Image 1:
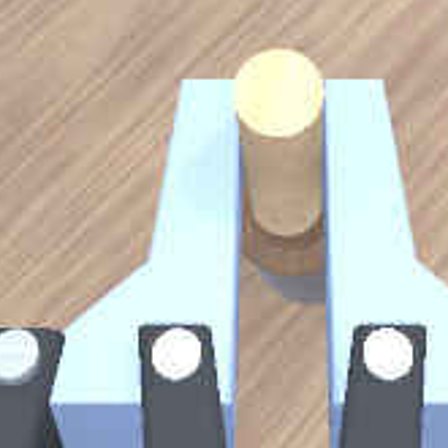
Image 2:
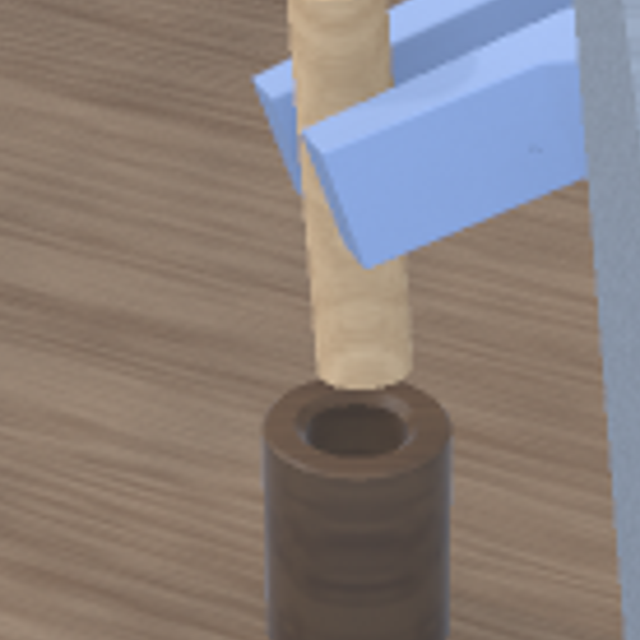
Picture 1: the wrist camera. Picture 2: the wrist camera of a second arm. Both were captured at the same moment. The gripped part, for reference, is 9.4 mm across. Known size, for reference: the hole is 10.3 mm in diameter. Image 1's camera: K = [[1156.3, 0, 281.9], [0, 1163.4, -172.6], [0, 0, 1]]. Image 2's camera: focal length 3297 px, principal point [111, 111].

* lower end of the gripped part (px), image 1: [286, 199]
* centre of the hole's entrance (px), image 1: [292, 203]
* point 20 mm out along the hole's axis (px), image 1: [272, 164]
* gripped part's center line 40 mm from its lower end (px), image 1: [278, 92]
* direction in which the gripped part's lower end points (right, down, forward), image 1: [0.02, 0.54, 0.84]
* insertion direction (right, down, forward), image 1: [0.13, 0.51, 0.85]
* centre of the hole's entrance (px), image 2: [356, 423]
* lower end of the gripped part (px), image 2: [365, 367]
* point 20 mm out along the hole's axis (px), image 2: [355, 247]
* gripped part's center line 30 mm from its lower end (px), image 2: [343, 83]
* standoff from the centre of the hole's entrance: 6.2 mm
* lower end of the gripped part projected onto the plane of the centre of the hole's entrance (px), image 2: [365, 421]
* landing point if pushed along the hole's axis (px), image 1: [292, 210]

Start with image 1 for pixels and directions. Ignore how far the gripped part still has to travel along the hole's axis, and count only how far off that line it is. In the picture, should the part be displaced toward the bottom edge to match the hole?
No

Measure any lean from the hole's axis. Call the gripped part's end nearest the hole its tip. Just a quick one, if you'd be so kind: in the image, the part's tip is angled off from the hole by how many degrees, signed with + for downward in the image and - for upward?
+2°
